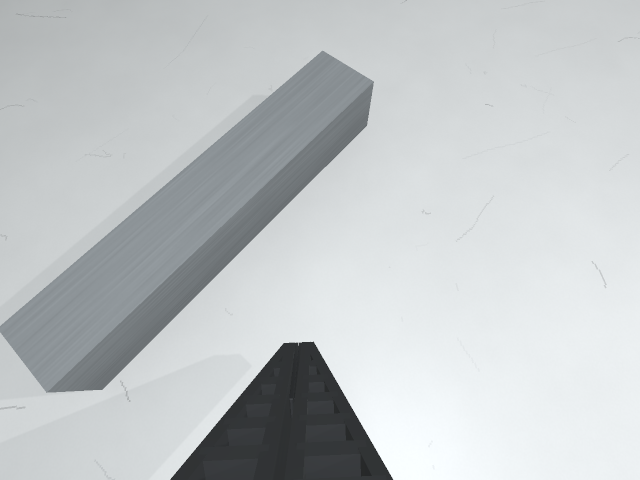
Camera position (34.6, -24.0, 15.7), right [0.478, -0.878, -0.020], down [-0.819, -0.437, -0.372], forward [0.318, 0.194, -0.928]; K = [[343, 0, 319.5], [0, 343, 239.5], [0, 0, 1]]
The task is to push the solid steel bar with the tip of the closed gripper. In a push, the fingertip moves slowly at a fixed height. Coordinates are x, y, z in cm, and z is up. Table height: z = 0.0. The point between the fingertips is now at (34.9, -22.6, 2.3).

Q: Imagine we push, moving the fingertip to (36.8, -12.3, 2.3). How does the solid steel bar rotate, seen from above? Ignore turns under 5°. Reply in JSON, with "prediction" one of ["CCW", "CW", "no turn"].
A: {"prediction": "CW"}
